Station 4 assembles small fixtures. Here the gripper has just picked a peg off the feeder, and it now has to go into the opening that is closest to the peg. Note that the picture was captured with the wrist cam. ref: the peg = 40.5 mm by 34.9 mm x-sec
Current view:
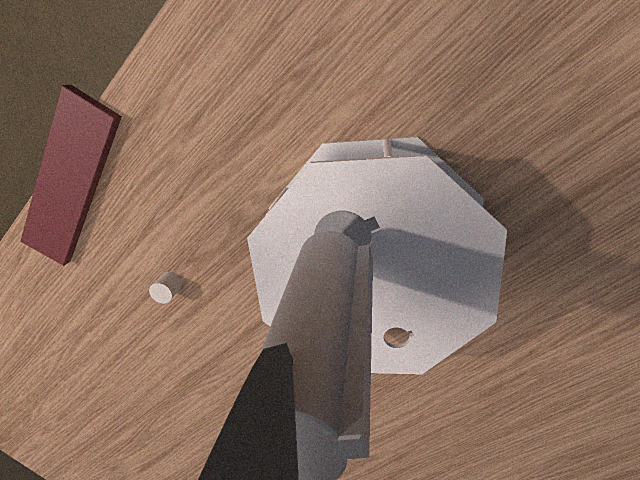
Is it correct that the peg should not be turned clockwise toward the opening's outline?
Yes

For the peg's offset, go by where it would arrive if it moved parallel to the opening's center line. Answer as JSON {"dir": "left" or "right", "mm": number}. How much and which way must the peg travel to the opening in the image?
{"dir": "right", "mm": 4.3}

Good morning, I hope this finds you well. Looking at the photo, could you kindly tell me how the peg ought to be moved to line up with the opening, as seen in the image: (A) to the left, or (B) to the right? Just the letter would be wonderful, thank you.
B

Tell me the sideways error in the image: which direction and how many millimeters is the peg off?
Left, 4.3 mm

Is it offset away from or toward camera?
Away

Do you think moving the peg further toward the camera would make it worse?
No
